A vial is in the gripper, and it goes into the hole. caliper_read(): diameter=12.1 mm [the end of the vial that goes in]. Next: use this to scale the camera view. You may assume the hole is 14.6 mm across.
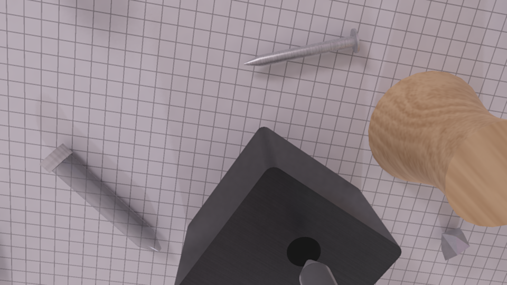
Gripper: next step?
Swing the vial's rear end 3° to the left and 6° further from the camera, pivoting on its tip. Move the vial 1.0 mm to the left and 2.5 mm further from the camera. Then slide it straight in.
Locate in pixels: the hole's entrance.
(303, 251)
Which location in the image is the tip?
(309, 263)
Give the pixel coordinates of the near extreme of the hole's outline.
(299, 237)
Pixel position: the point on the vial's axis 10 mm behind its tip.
(315, 276)
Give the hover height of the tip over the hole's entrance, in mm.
11.7 mm
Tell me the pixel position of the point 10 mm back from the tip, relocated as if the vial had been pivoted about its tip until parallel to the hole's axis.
(314, 279)
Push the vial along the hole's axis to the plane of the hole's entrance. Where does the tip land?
(304, 246)
